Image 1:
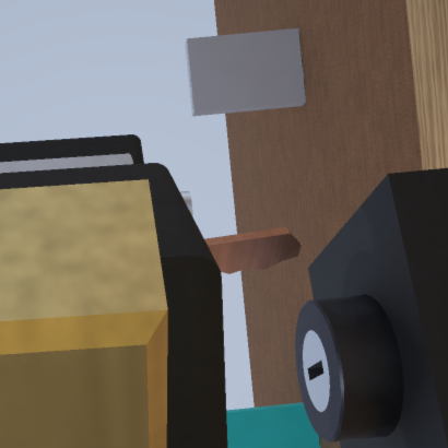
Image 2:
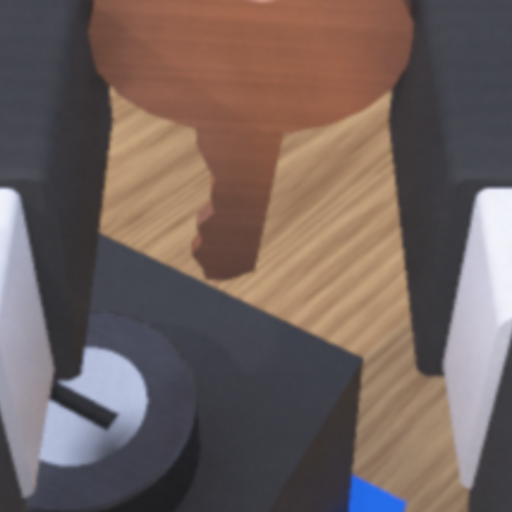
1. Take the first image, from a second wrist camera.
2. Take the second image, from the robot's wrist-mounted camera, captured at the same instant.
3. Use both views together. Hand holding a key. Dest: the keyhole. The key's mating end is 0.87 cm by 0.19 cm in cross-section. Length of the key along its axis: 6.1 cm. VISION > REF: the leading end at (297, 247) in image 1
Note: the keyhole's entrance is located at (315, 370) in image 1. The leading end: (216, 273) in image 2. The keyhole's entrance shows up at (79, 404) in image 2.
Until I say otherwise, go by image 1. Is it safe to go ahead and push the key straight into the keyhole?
Not yet. Swing the key's rear end 4° up in the image and 12° away from the camera, pivoting on its leading end. Twist it 31° clockwise, as seen from its rear end. Shift the key 22.6 mm down in the image and 1.6 mm towards the camera. Then guide it straight in.

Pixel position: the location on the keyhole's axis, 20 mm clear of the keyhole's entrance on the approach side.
(205, 381)

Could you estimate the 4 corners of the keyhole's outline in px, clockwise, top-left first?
(307, 368), (321, 359), (324, 373), (309, 380)

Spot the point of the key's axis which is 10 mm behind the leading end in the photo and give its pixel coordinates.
(247, 255)

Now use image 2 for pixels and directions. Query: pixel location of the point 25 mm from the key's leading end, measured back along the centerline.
(232, 167)

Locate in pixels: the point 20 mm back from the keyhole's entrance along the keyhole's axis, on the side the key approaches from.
(54, 296)

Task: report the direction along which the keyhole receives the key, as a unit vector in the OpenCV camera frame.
[-0.04, 0.69, 0.72]

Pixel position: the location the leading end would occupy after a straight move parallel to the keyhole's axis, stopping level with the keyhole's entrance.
(216, 275)

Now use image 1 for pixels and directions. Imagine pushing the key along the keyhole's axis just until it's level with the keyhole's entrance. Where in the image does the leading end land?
(300, 247)
